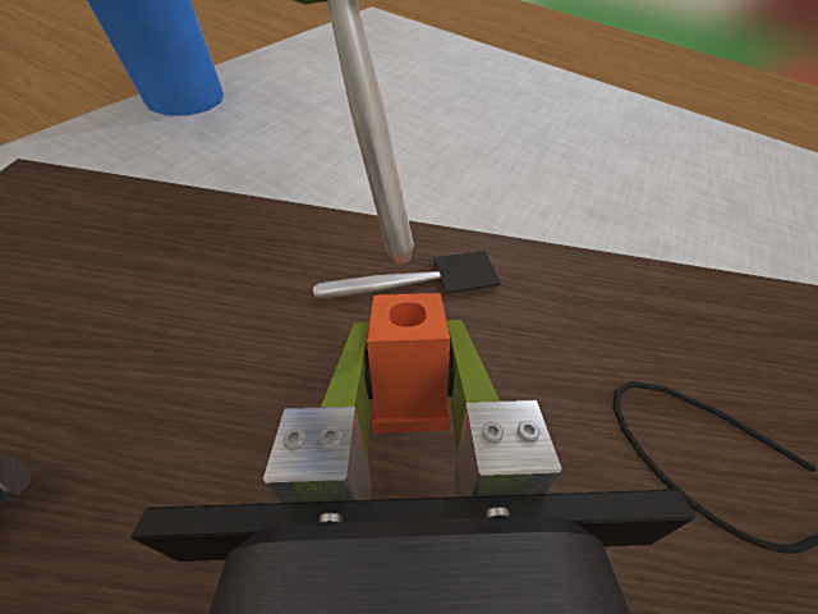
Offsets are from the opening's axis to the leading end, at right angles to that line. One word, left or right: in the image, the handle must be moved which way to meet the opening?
right
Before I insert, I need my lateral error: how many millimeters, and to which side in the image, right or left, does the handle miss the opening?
0.9 mm, left
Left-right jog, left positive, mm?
-0.9 mm
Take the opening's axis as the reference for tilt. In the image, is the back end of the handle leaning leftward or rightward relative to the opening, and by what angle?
Leftward, 10.4°
